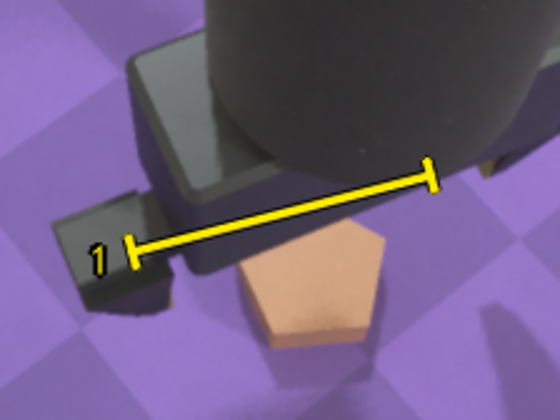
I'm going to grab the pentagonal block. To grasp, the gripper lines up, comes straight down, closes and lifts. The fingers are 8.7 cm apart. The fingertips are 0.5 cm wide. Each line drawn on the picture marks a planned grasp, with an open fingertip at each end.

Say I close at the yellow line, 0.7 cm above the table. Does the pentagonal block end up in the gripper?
No
